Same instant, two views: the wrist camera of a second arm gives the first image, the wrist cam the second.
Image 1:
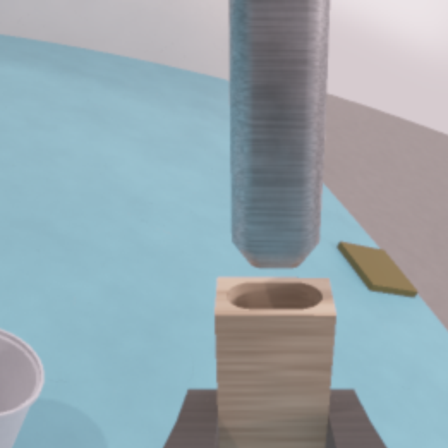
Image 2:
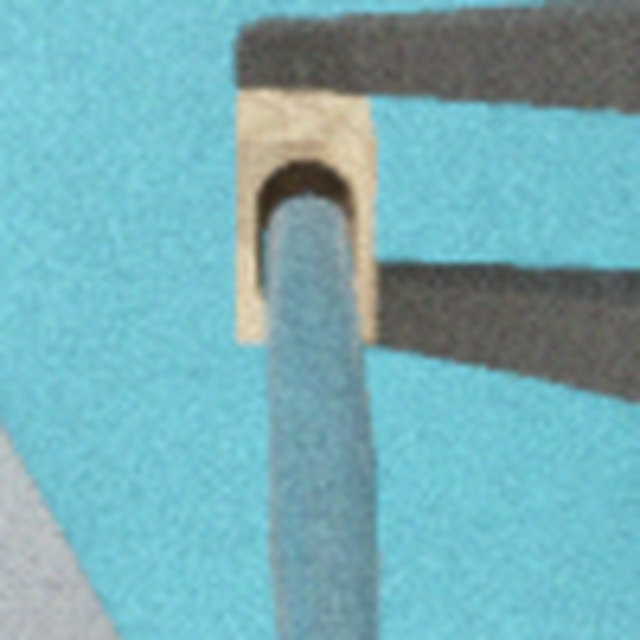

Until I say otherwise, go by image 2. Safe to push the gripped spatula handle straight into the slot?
Yes. It's lined up and straight, so guide it straight in.

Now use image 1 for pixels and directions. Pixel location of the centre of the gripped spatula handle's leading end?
(275, 262)

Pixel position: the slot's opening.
(274, 295)

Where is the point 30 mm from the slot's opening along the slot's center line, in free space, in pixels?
(277, 114)

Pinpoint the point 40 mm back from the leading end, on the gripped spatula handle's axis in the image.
(279, 5)

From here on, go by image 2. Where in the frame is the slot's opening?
(306, 242)

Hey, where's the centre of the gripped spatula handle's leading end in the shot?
(307, 259)

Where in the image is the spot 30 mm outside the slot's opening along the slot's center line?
(312, 339)

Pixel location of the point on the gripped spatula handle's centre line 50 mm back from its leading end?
(319, 448)

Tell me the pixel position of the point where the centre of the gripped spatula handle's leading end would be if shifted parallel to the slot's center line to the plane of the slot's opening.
(306, 242)

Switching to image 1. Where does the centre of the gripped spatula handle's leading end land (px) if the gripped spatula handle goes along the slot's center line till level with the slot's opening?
(274, 295)
